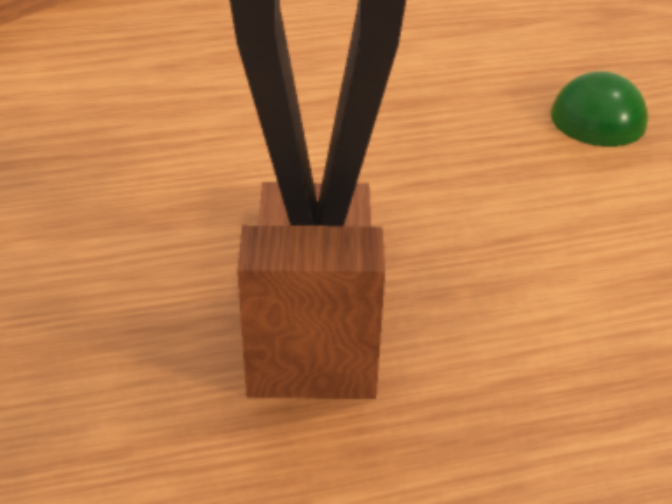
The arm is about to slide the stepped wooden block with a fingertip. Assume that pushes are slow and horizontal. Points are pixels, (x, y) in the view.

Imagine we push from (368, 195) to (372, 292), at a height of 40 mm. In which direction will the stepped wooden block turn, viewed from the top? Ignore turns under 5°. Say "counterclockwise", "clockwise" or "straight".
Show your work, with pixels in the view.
In the view, it goes mostly down.
The center of mass is at (313, 288). Projected to the push's height, it's at (313, 222).
The push's line passes right of the center of mass.
Pushing down, right of the center of mass, turns it clockwise.
Answer: clockwise
